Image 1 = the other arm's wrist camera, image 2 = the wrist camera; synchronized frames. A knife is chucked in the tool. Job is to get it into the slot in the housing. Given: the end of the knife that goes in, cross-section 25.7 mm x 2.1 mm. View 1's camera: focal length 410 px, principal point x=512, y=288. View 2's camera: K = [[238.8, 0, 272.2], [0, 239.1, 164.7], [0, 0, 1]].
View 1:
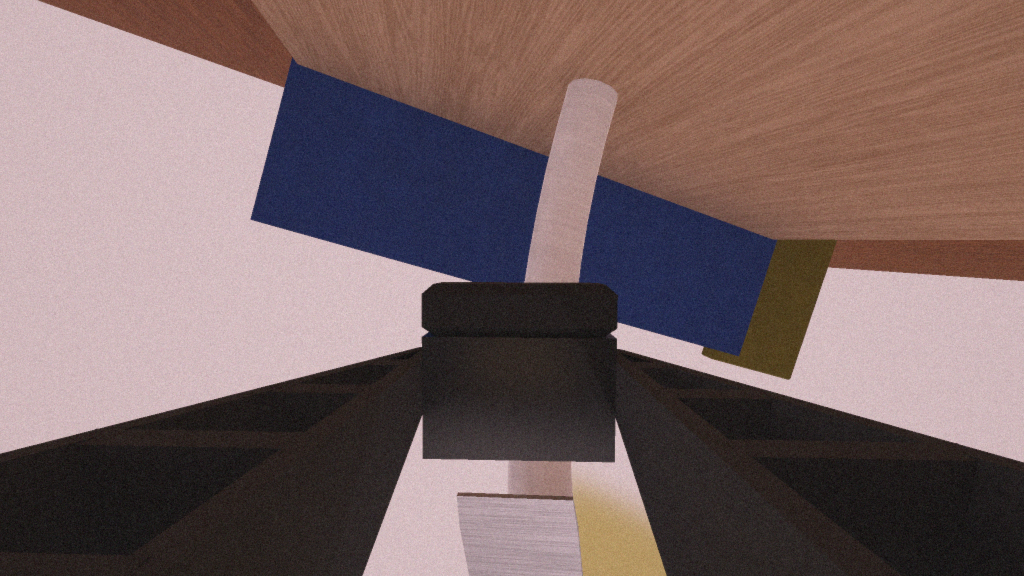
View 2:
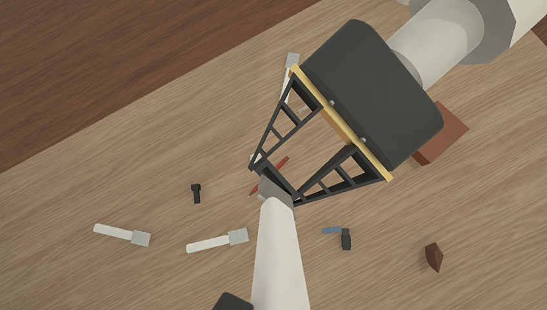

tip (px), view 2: x=275, y=185
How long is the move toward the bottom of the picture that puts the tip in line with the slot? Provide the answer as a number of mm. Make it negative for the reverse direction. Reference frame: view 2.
-1
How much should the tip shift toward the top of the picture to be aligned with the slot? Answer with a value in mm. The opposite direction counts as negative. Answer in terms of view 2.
+1
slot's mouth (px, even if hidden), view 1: x=518, y=445
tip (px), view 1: x=513, y=496
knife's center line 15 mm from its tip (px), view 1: x=521, y=552
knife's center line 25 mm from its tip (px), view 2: x=276, y=200
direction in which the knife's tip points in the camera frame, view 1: [-0.12, -0.96, -0.27]
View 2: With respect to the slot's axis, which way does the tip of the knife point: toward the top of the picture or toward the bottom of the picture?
up
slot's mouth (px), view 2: x=277, y=182
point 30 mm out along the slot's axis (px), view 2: x=282, y=187
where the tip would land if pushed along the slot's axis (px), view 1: x=513, y=441
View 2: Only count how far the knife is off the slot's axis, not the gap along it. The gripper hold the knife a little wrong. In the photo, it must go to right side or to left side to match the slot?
Right side
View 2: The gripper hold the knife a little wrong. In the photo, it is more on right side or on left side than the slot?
Left side
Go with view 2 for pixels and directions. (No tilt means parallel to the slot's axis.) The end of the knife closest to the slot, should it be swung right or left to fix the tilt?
It should be swung left.
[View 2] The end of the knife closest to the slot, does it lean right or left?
It leans right.
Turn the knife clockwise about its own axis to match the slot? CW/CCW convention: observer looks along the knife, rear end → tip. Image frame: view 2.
yes
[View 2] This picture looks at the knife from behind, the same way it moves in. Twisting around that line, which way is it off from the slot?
Counterclockwise.
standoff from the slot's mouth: 12 mm
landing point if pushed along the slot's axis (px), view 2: x=274, y=183
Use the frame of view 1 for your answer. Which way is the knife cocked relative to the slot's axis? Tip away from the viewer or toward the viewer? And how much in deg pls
13° toward
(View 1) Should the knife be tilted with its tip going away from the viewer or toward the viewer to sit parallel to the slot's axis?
away
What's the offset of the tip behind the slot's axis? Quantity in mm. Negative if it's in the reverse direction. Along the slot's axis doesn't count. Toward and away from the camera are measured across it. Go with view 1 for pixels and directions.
+2
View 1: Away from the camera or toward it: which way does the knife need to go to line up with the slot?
toward
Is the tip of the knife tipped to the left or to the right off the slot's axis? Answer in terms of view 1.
left
